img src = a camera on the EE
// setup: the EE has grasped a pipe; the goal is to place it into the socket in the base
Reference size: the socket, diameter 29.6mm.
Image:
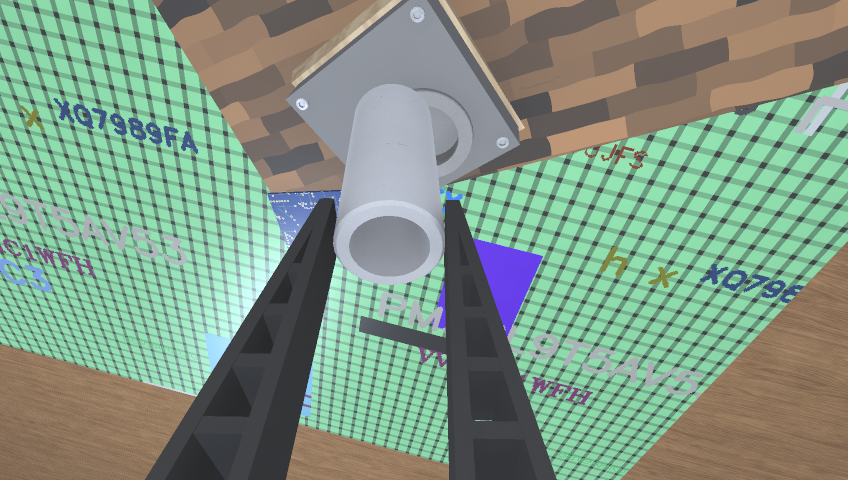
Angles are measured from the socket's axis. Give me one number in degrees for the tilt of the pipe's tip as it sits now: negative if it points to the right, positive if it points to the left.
+8°
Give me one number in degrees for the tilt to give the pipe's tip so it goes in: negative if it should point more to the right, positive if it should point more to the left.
-8°
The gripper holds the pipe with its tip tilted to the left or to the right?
The tip is tilted to the left.
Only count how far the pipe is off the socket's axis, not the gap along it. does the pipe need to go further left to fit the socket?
no
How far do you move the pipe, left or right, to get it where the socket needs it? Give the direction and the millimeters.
14.0 mm right
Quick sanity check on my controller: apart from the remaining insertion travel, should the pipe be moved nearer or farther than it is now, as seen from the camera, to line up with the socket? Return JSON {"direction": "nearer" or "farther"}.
{"direction": "farther"}
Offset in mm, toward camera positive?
14.6 mm
